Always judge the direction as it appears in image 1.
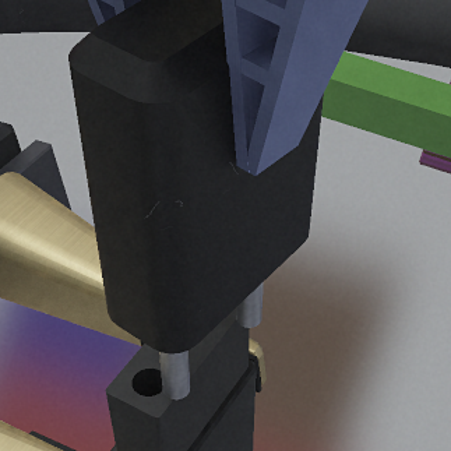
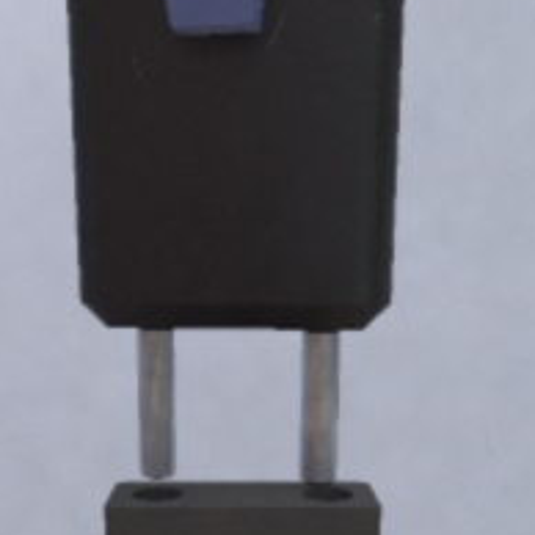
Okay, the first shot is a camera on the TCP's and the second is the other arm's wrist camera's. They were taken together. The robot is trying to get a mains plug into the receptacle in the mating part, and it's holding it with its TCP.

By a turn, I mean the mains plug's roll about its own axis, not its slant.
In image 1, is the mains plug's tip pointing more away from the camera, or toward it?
Away
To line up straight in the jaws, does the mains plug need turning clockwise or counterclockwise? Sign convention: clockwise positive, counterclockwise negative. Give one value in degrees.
4
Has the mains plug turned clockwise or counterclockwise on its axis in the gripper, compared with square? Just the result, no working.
Counterclockwise
